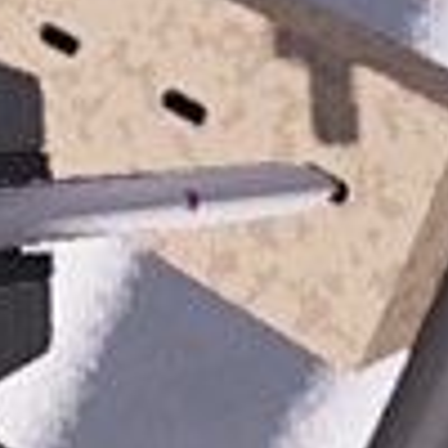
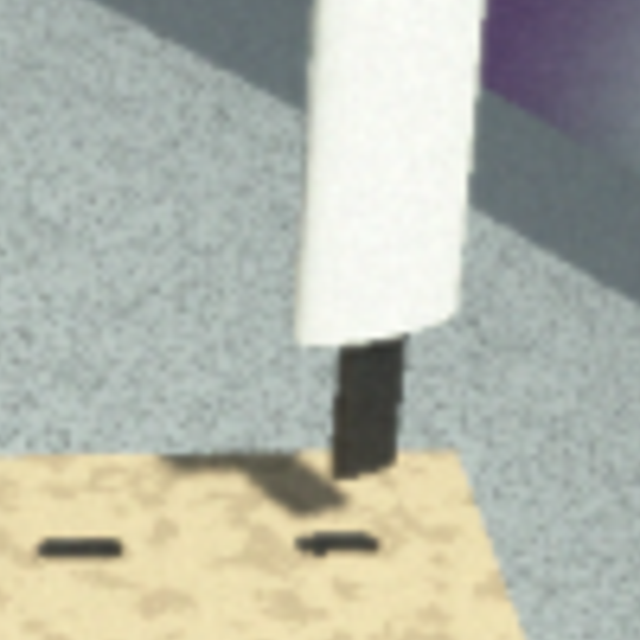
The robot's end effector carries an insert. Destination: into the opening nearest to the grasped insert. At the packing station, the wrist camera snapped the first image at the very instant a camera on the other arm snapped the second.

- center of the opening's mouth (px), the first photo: (323, 183)
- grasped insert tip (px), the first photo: (316, 183)
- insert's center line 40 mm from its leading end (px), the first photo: (43, 210)
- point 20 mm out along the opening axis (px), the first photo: (206, 209)
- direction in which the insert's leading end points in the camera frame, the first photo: [0.66, -0.04, 0.75]
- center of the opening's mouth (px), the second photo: (338, 543)
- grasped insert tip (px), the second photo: (361, 469)
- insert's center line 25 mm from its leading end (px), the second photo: (394, 76)
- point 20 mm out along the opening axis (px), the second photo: (363, 252)
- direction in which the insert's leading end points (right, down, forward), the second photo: [0.00, 0.84, 0.54]
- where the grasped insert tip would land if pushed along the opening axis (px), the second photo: (355, 532)
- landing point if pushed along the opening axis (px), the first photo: (340, 178)
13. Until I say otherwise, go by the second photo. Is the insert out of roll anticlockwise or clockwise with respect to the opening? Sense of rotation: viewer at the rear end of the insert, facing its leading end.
anticlockwise
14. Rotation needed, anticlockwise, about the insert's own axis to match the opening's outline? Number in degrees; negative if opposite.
-28
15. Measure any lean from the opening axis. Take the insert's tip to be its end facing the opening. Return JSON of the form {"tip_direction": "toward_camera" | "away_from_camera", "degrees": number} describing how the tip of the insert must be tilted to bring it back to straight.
{"tip_direction": "away_from_camera", "degrees": 4}
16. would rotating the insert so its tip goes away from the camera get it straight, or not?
yes
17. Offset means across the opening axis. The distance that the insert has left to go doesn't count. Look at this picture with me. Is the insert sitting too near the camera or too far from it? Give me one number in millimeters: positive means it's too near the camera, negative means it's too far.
-1 mm
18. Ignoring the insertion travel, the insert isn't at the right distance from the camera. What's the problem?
It's too far from the camera.
